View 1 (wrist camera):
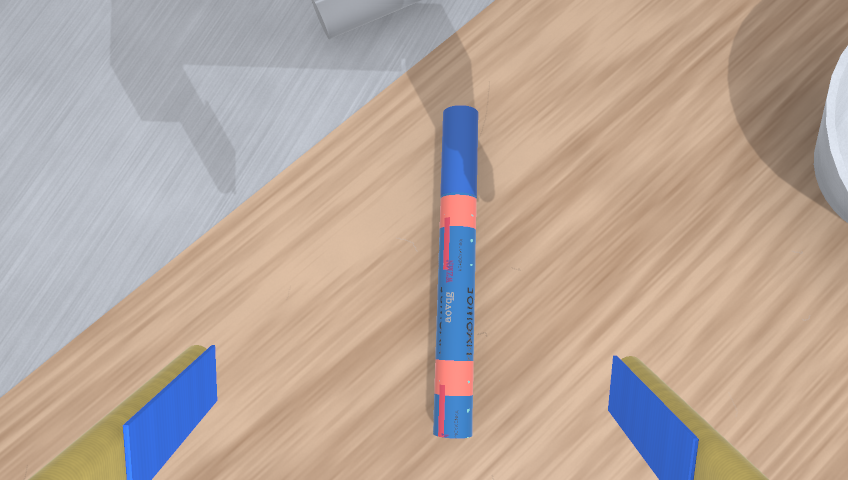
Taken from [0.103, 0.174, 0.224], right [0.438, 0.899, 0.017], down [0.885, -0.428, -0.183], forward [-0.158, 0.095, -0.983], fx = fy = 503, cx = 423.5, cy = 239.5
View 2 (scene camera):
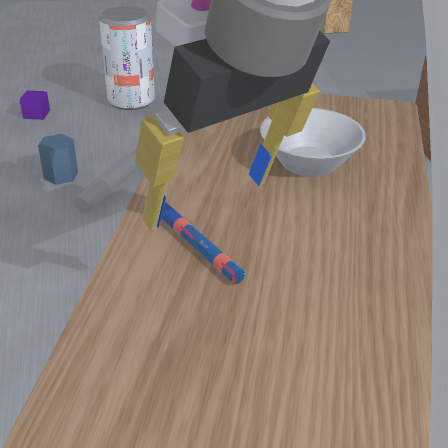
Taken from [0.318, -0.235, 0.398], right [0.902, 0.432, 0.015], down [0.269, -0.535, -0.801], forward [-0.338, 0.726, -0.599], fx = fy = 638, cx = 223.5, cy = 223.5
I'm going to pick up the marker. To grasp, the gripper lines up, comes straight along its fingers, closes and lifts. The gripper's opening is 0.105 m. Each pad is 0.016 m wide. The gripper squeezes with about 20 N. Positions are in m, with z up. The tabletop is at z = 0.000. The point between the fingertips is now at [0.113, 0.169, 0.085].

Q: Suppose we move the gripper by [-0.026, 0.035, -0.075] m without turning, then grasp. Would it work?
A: Yes

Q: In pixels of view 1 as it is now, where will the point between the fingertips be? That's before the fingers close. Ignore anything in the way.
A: [461, 268]
